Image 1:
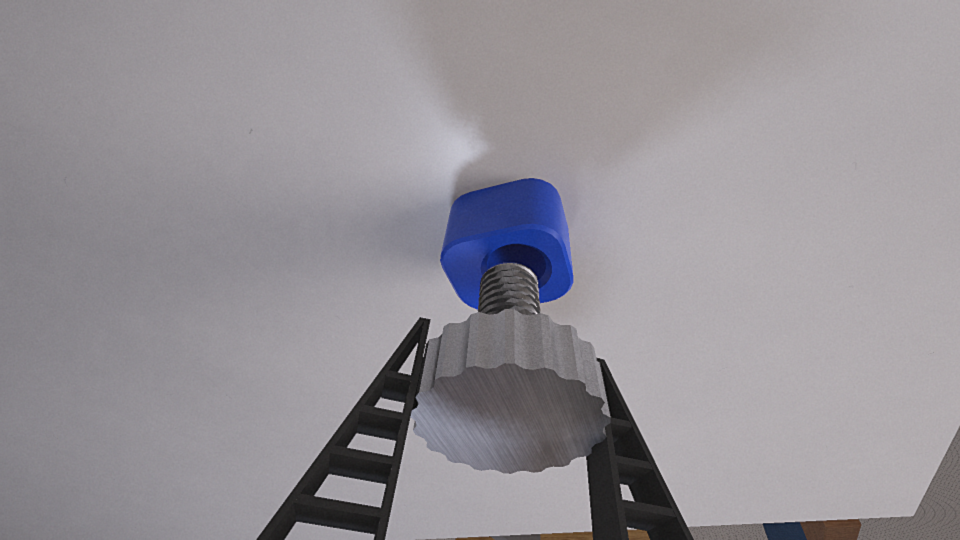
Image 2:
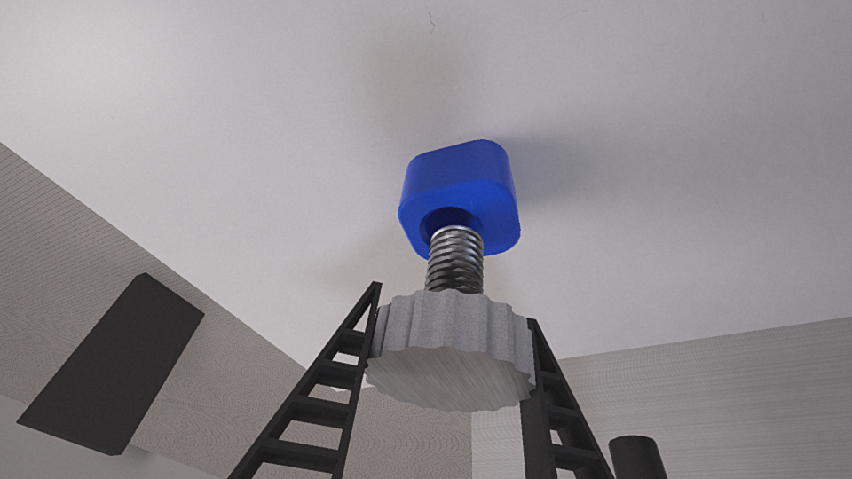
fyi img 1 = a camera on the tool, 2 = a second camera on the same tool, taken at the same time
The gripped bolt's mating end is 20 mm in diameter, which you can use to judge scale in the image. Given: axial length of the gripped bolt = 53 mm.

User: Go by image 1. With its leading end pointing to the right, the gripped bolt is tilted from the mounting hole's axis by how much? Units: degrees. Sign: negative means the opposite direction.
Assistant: -2
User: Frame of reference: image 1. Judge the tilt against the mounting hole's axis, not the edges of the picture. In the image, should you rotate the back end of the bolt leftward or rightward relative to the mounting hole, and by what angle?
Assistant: Leftward, 2°
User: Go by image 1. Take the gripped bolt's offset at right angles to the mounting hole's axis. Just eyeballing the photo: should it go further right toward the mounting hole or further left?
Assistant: It should go further right.
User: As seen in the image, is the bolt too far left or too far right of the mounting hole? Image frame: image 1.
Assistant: Too far left
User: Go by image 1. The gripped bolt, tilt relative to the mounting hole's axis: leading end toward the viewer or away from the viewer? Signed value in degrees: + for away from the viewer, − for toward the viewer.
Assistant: 5
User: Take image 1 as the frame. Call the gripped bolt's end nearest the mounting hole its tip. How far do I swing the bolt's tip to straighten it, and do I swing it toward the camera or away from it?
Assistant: 5°, toward the camera
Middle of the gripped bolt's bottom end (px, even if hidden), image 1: (508, 283)
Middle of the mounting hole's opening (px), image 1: (516, 270)
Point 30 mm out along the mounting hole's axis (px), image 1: (514, 340)
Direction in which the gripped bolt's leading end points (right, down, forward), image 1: [0.05, -0.63, 0.77]
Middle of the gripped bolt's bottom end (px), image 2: (456, 241)
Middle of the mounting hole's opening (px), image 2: (451, 231)
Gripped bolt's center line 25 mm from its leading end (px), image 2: (452, 299)
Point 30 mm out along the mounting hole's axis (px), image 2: (448, 293)
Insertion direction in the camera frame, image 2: [0.08, -0.69, 0.71]
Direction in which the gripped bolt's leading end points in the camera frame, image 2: [0.11, -0.75, 0.65]
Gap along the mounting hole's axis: 0.6 cm
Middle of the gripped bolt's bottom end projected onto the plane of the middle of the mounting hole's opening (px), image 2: (457, 230)
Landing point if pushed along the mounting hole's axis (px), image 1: (509, 270)
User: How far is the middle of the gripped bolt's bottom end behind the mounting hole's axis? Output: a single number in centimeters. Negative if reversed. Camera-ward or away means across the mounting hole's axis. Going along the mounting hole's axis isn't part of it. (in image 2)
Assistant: 0.0
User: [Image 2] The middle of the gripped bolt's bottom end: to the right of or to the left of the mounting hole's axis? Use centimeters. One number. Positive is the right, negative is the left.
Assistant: 0.2
